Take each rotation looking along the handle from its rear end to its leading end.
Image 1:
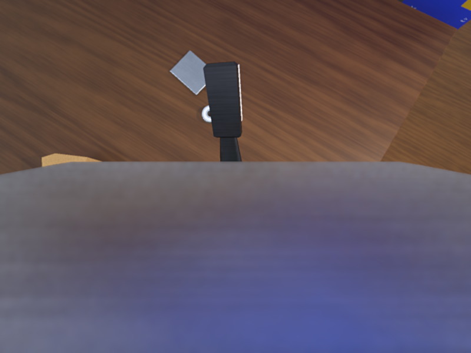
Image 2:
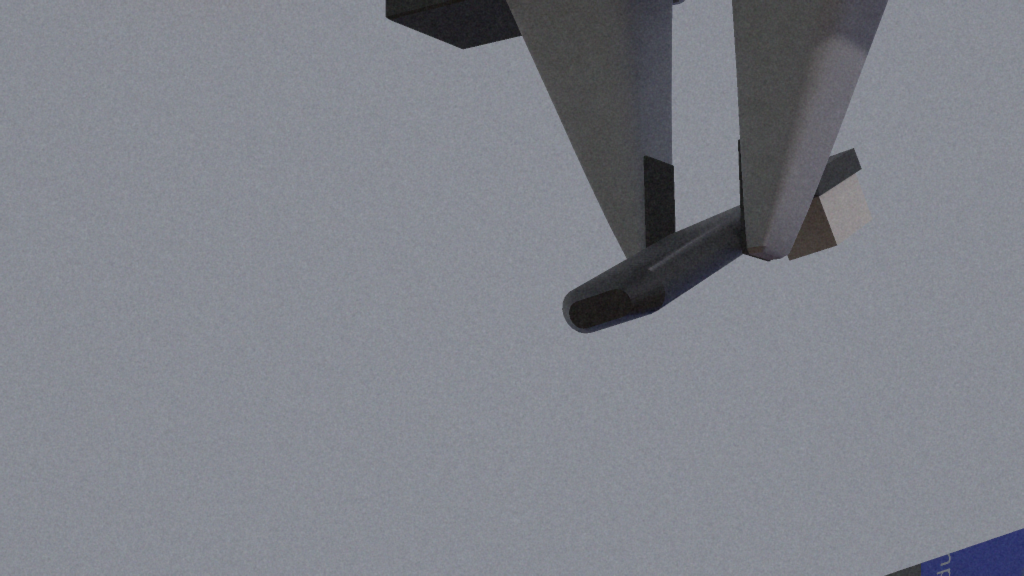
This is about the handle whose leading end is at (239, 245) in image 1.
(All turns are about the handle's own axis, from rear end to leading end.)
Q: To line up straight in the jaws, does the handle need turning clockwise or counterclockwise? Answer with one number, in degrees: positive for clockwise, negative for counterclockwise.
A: -9
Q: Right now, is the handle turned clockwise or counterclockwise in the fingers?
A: Clockwise
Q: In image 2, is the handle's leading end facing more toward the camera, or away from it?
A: Toward
